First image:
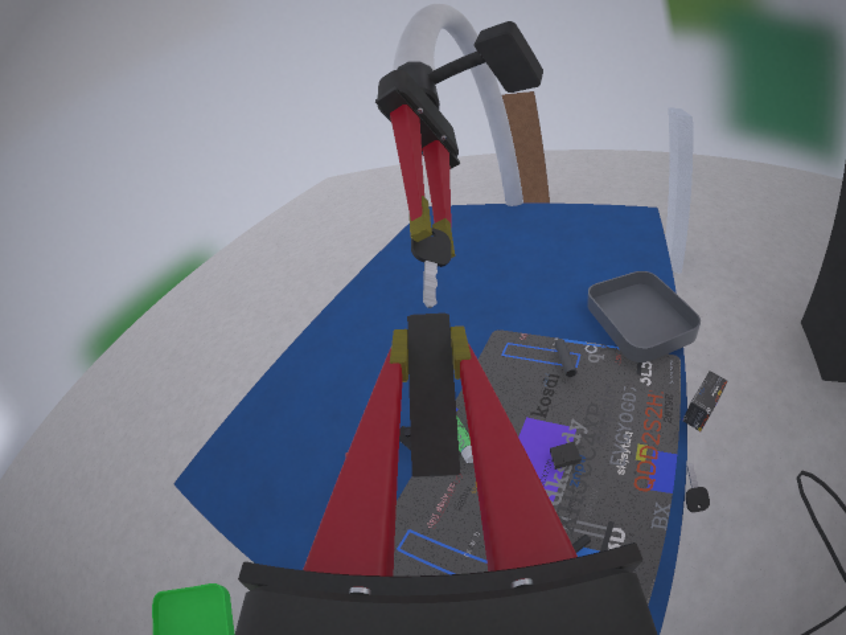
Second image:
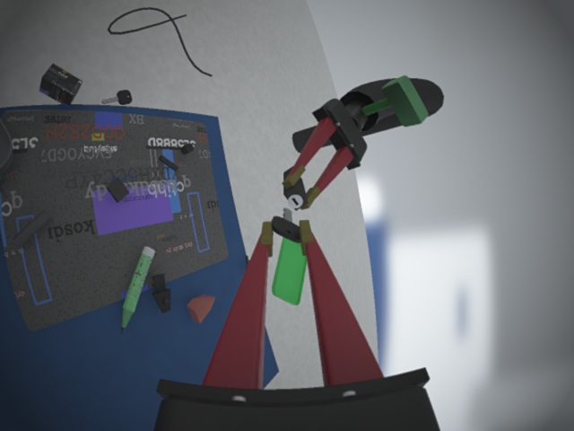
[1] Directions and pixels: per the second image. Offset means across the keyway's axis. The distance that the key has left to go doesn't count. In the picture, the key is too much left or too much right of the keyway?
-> Too much left
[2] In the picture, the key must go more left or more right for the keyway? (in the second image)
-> More right
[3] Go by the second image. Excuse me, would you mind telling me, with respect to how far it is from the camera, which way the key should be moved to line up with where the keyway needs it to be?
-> Nearer the camera
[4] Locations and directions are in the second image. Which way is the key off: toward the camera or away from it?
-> Away from the camera, 1.9 mm.
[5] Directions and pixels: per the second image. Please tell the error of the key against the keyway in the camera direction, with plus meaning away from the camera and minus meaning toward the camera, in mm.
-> +1.9 mm
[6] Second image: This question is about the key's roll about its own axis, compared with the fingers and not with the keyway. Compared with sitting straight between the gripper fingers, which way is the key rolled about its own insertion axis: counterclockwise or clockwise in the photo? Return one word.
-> clockwise
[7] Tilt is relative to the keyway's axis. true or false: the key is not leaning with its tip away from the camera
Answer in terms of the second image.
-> false
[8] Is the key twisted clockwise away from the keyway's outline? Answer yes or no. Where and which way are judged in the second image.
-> No
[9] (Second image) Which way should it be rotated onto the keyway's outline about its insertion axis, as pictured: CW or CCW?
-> CW
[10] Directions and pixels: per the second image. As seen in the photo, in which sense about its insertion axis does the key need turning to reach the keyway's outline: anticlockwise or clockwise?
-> clockwise
